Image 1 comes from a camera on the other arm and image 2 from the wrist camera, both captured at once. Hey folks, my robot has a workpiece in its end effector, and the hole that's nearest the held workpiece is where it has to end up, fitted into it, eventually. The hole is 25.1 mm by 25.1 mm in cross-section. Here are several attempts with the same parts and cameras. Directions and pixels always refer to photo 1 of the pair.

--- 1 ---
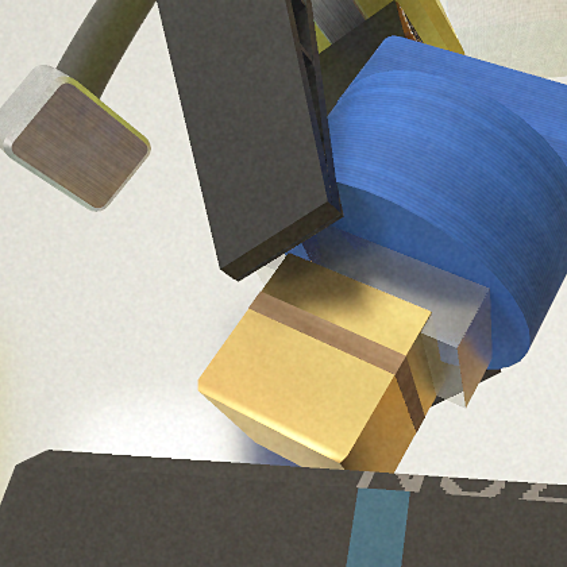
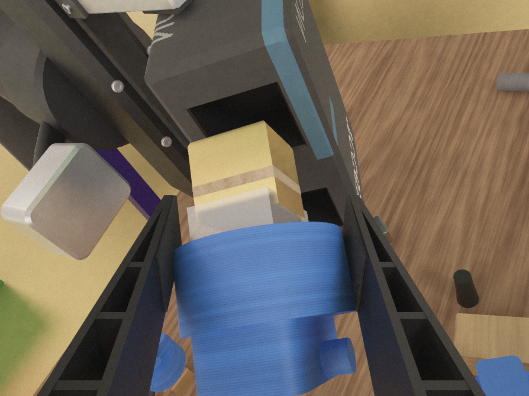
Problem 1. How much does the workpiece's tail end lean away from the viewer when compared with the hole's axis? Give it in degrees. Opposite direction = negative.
-7
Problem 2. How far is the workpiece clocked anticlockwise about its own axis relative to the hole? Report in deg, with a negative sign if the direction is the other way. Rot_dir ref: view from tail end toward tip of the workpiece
+2
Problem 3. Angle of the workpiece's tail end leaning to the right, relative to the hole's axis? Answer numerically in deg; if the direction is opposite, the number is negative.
+21
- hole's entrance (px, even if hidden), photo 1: (291, 499)
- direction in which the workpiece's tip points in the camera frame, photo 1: [-0.46, 0.81, -0.36]
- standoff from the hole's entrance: 6.0 mm

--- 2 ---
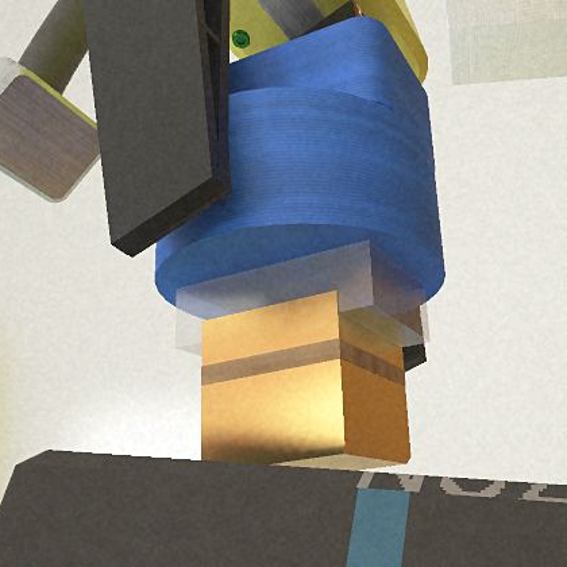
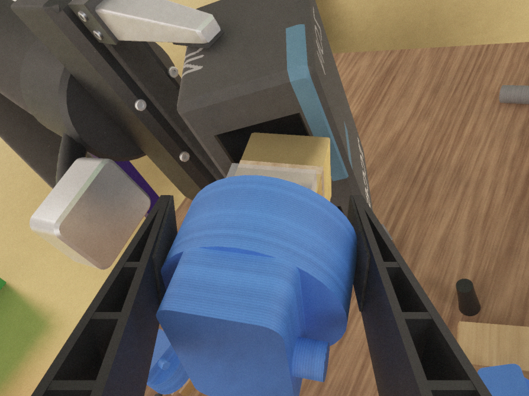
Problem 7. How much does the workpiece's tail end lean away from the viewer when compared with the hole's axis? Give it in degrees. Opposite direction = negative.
-7
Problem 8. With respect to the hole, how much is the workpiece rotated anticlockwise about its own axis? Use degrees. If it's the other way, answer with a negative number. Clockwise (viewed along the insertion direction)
-13
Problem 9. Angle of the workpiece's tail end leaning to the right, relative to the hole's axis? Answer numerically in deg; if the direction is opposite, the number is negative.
-13
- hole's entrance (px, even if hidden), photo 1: (291, 499)
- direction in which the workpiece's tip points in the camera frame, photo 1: [0.09, 0.96, -0.28]
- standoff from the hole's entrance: 6.1 mm

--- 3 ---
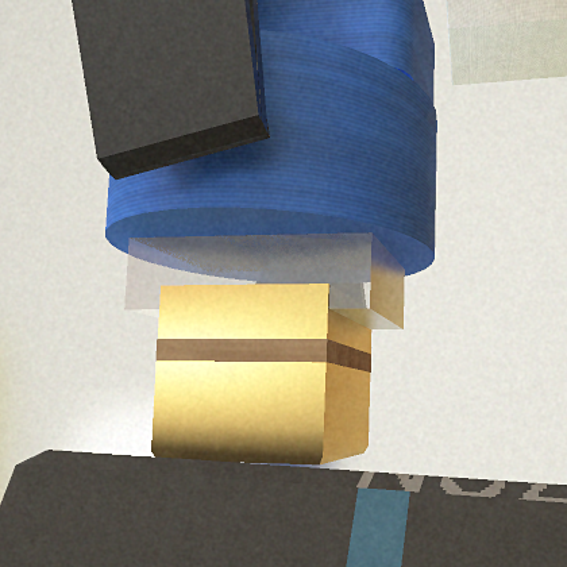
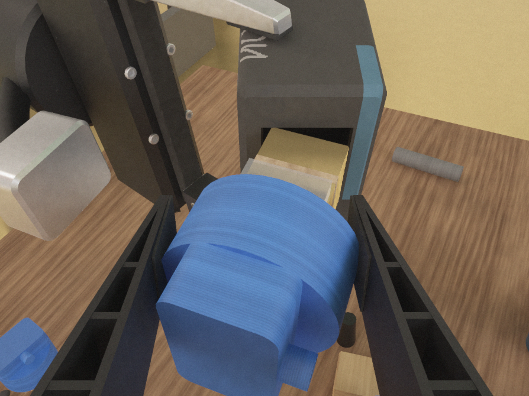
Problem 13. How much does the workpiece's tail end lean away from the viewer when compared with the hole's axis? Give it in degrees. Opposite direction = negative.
-18
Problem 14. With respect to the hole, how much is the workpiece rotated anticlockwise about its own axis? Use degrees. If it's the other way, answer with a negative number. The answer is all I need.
0
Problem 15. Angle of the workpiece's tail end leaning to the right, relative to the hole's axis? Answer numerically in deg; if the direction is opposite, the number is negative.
-9
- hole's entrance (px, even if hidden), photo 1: (291, 499)
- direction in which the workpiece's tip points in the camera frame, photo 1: [-0.02, 0.99, -0.10]
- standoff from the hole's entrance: 5.7 mm

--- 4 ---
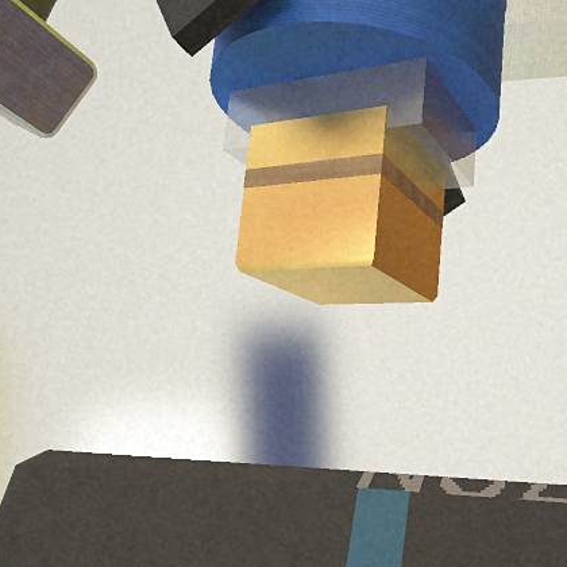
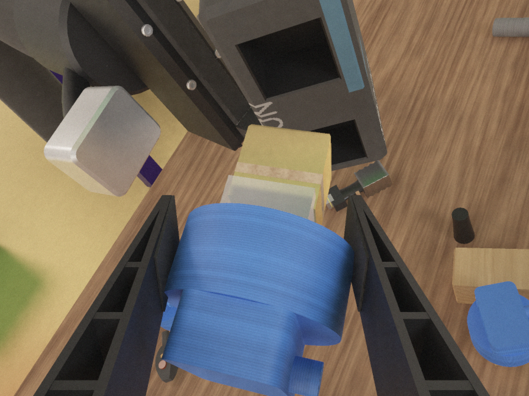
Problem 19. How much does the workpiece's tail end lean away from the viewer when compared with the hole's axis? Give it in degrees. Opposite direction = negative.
-16
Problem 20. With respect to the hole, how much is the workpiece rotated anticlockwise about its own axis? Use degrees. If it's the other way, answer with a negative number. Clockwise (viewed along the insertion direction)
-13
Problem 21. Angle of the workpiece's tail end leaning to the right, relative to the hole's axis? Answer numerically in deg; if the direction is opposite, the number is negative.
-5
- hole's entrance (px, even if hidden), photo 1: (291, 499)
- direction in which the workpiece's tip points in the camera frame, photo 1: [-0.07, 0.99, -0.15]
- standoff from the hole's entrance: 31.3 mm

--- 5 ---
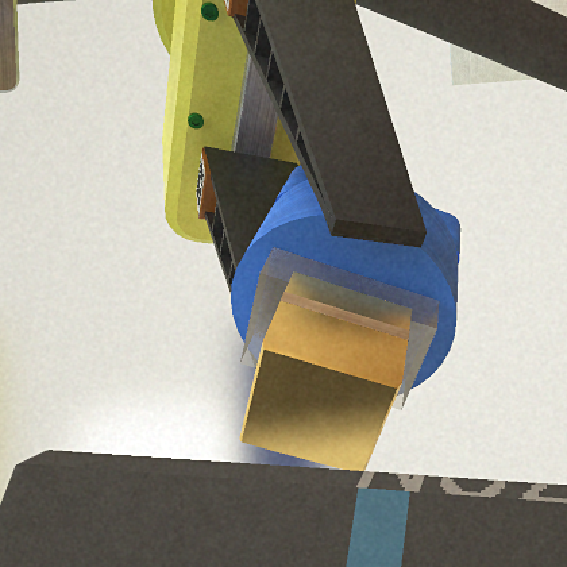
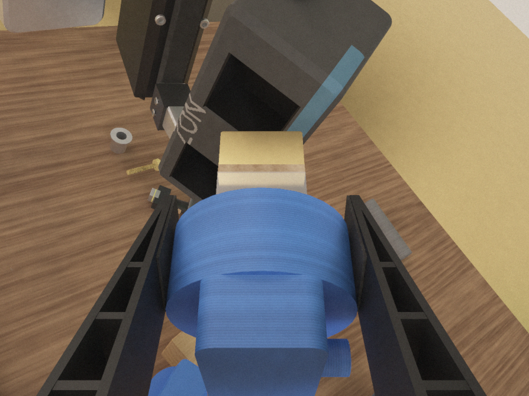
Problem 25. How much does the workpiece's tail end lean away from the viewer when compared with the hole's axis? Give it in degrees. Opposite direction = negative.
+28
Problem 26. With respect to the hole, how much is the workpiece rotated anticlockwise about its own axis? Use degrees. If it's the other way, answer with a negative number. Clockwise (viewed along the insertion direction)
+24
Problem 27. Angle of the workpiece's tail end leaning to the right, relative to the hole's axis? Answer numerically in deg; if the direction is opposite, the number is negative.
+4
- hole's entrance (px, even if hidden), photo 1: (291, 499)
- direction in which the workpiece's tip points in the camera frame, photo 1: [-0.04, 0.59, -0.80]
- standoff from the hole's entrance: 16.0 mm
